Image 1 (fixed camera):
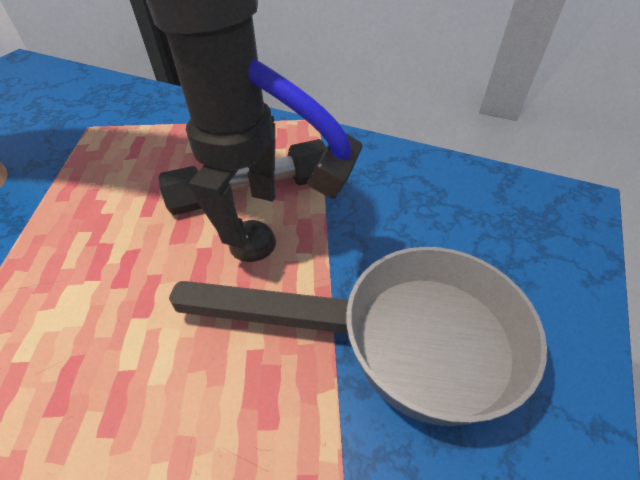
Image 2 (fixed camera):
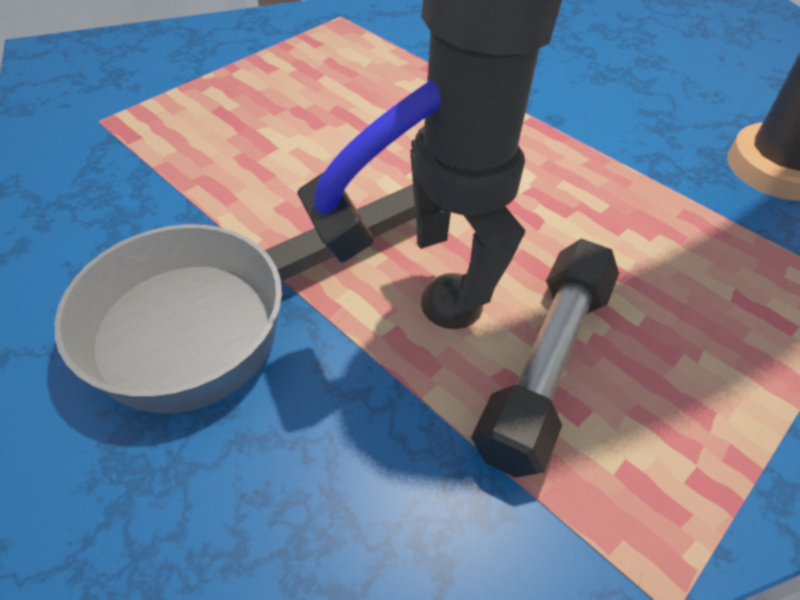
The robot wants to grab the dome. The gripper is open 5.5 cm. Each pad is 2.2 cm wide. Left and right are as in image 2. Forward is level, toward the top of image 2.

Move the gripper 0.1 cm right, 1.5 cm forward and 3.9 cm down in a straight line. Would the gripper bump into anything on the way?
Yes.
